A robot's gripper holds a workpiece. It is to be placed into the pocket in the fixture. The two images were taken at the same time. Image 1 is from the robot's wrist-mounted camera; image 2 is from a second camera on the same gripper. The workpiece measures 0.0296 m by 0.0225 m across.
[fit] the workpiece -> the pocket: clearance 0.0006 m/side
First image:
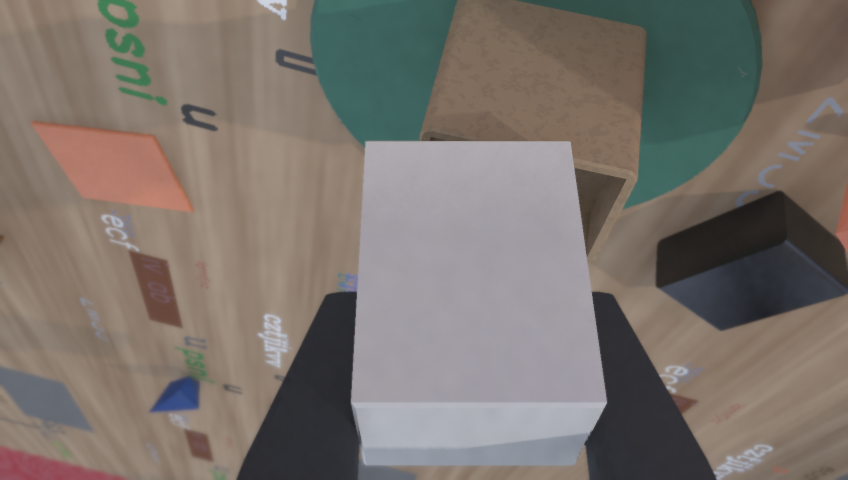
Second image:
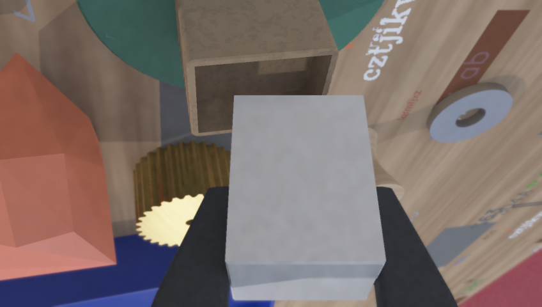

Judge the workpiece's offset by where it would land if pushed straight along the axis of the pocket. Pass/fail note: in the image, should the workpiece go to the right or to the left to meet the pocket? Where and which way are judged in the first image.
To the right

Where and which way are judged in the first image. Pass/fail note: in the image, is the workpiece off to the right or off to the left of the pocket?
Off to the left

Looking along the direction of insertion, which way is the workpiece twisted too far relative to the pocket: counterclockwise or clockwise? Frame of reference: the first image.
counterclockwise

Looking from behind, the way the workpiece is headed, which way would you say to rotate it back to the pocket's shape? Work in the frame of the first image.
Clockwise.

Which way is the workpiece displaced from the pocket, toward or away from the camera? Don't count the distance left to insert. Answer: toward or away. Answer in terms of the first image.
toward

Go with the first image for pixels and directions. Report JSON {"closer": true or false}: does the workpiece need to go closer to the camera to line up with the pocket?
{"closer": false}

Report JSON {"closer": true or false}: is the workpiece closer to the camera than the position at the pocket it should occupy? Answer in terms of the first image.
{"closer": true}

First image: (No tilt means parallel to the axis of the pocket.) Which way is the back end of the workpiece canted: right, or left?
It's canted right.
